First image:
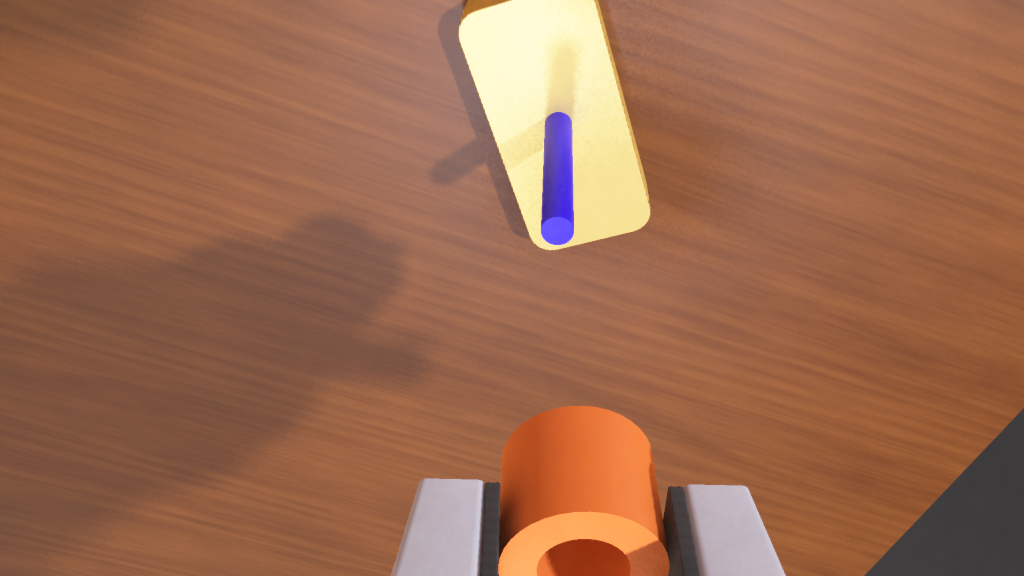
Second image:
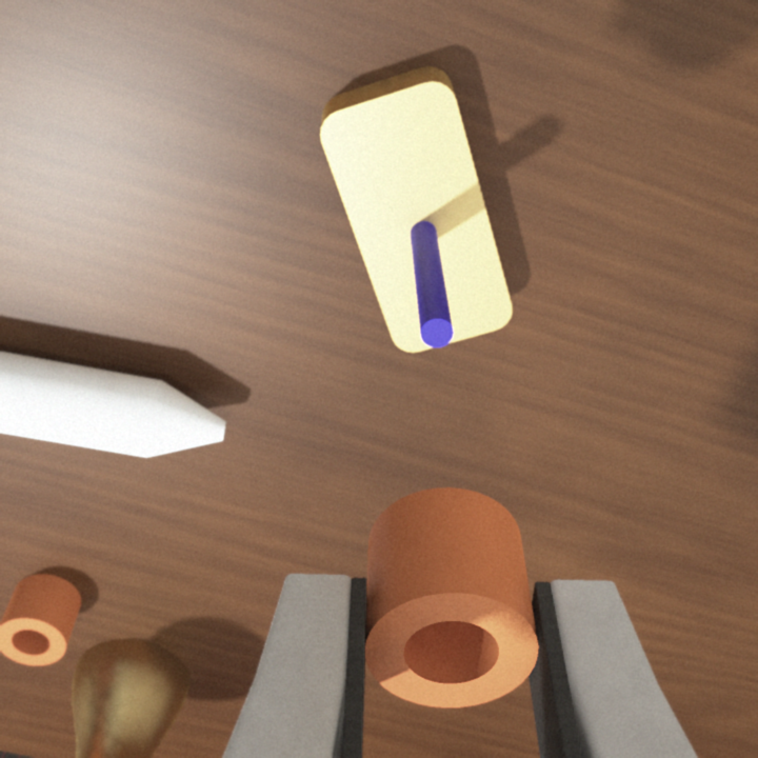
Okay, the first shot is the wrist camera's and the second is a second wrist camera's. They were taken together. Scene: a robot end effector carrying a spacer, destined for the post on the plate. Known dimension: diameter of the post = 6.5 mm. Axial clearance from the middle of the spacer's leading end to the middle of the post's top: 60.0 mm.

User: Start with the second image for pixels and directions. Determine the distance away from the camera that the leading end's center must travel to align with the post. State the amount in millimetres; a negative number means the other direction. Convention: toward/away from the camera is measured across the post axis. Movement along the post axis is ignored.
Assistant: 1.1
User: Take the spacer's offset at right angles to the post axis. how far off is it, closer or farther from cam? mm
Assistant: closer, 1.1 mm
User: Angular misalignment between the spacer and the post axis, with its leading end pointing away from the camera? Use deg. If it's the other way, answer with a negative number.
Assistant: -1.0
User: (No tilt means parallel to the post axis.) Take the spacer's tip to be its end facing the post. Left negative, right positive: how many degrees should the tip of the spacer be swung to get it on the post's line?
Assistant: -1.9°
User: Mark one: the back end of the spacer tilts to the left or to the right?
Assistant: left
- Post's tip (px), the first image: (557, 231)
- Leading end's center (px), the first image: (576, 460)
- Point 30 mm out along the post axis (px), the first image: (556, 326)
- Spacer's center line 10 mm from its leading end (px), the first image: (580, 515)
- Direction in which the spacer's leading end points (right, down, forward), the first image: [0.01, -0.56, 0.83]
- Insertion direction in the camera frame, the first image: [0.04, -0.58, 0.81]
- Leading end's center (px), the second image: (444, 544)
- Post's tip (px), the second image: (436, 333)
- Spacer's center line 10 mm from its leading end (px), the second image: (447, 598)
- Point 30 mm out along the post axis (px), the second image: (449, 423)
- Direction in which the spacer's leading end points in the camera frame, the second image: [0.01, -0.56, 0.83]
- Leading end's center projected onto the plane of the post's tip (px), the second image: (421, 330)
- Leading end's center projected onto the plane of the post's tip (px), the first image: (573, 234)
